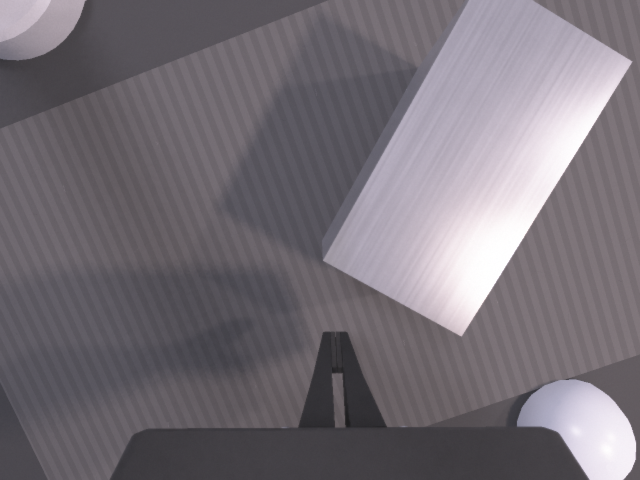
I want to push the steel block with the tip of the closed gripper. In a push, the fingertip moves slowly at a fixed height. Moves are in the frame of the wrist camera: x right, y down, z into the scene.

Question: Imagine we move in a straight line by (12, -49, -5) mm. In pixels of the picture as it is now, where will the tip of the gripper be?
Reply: (360, 231)

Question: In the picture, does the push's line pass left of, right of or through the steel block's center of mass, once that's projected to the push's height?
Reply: Left of it

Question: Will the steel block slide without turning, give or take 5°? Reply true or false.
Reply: false

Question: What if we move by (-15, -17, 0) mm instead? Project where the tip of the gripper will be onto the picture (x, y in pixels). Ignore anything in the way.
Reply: (303, 297)

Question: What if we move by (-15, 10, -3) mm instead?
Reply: (302, 357)

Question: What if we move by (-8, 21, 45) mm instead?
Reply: (318, 347)

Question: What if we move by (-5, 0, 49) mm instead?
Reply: (323, 311)

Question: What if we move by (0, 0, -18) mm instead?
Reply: (337, 347)

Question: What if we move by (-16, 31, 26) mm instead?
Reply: (304, 376)

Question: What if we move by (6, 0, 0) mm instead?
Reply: (347, 334)
